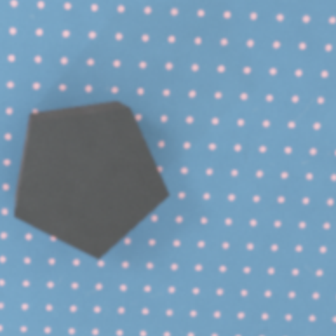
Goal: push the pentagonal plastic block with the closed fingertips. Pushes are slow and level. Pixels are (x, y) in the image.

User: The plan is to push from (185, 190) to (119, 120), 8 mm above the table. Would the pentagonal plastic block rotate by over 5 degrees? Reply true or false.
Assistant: true
